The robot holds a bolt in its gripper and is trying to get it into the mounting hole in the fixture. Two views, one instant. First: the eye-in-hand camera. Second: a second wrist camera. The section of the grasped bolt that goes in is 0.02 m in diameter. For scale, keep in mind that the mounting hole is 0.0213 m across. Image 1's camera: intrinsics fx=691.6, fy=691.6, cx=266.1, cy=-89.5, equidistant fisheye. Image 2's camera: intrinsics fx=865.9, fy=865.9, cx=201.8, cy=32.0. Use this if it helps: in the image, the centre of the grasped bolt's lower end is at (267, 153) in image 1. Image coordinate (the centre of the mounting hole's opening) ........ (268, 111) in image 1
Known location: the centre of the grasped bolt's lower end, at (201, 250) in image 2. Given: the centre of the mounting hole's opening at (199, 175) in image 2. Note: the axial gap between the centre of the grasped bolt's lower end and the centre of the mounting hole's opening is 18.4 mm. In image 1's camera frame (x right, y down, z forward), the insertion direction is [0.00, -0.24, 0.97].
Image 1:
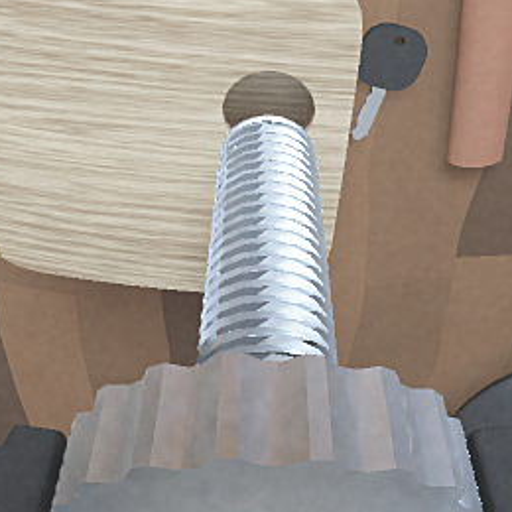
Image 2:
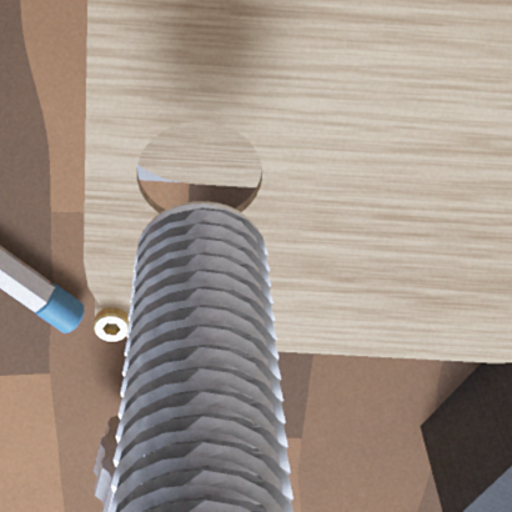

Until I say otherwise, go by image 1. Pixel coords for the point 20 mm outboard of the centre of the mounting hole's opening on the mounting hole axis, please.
(268, 160)
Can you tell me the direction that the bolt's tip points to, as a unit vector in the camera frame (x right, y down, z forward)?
[0.00, -0.24, 0.97]
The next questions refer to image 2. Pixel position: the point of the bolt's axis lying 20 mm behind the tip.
(201, 354)
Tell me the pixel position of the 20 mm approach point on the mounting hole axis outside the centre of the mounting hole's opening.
(199, 255)
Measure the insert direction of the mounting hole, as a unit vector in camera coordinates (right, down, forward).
[0.00, -0.45, 0.90]
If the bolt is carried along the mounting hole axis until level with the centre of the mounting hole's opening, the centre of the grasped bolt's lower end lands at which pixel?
(201, 178)
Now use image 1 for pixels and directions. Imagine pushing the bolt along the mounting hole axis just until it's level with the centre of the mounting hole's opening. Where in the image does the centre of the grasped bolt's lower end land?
(267, 109)
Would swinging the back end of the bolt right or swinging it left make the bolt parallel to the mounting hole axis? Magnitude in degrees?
0 degrees
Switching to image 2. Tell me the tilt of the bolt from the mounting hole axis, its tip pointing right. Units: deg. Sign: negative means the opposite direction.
0
